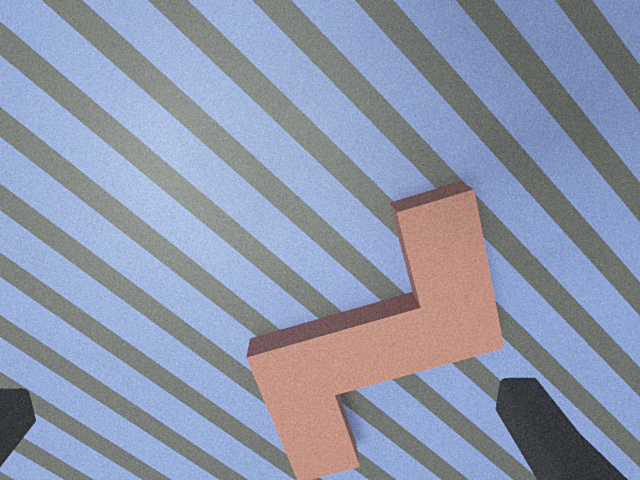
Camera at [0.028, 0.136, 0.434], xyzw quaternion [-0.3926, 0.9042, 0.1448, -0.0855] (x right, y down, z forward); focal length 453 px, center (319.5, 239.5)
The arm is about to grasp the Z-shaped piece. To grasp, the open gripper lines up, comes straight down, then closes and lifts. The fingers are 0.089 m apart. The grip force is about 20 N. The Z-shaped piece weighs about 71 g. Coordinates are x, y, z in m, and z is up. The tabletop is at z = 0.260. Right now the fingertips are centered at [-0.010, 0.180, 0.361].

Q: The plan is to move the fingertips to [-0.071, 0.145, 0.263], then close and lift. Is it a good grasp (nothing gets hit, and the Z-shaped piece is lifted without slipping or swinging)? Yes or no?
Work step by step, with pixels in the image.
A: Open fingertips: [342, 283] and [552, 280]
Their height above the table: 0.003 m
Way in: clear.
The fingers overlap it by 0.012 m from their tips.
Width at the pads: 0.031 m
Once gripped, the pads press on it about 15° from head-on.
Weight: about 71 g
Center of mass: [373, 343], 0.043 m horizontally from the middle of where it's gripped
The pads can hold that.
Answer: Yes

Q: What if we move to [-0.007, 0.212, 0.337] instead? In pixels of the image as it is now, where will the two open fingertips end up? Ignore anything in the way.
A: [3, 407] and [353, 399]
